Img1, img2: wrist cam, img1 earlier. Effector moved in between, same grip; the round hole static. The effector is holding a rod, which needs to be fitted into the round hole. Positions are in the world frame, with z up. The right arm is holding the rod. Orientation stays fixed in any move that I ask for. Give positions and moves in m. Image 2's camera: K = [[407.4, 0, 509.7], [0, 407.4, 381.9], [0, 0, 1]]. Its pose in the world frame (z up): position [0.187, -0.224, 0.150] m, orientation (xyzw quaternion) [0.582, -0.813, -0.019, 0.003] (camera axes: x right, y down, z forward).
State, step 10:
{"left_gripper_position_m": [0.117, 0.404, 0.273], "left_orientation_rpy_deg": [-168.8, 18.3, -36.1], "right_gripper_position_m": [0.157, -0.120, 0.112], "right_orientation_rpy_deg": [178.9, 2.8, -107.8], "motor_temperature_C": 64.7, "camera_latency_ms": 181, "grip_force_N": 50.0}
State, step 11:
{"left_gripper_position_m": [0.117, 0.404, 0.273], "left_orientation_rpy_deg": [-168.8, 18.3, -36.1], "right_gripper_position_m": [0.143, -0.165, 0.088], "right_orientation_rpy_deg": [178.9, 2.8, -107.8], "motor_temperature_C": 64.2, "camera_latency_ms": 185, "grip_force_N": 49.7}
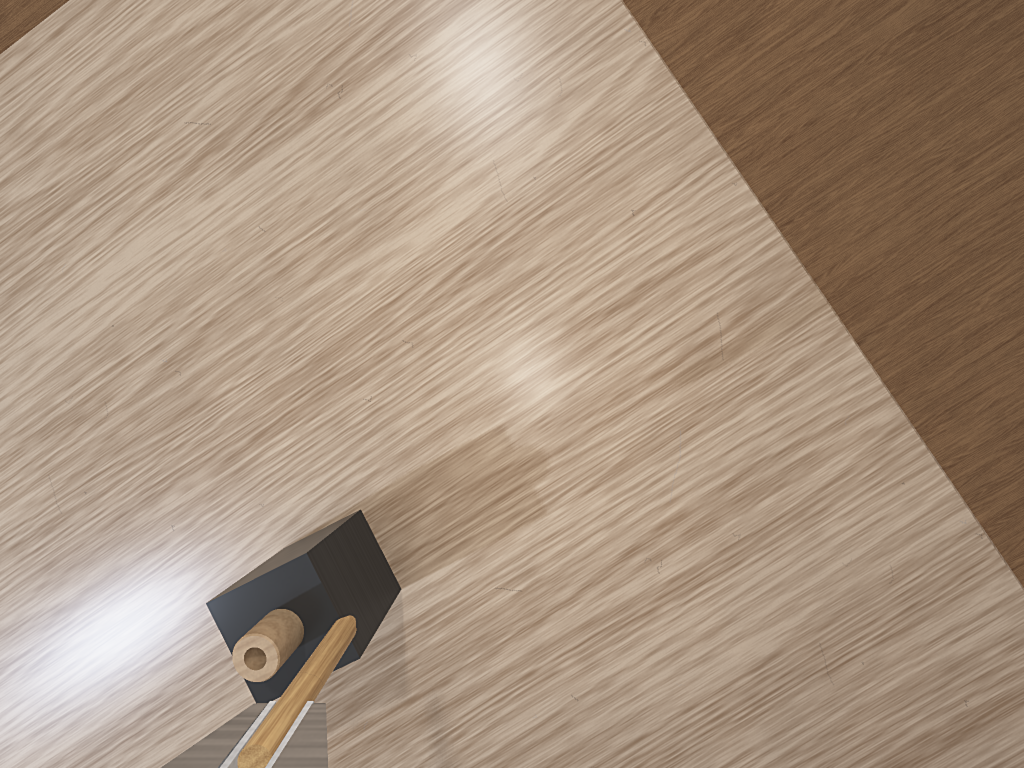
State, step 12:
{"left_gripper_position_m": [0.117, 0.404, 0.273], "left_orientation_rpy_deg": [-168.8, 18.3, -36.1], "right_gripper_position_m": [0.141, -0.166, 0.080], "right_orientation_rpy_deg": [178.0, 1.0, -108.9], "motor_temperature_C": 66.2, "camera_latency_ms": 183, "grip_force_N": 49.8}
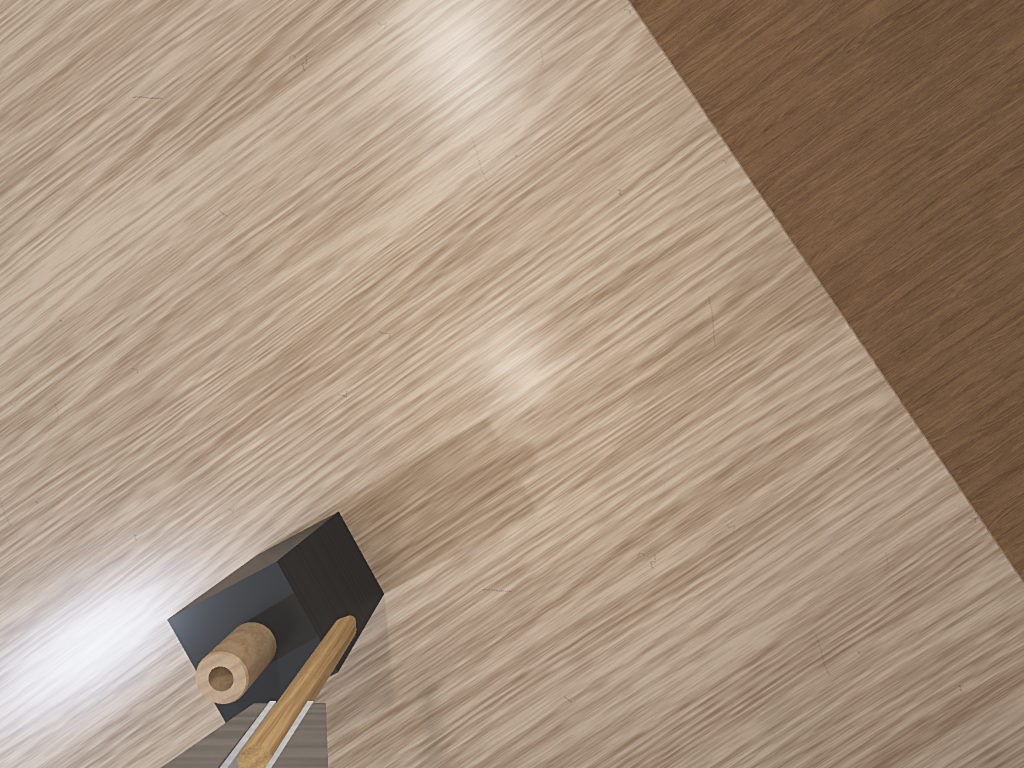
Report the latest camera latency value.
183 ms
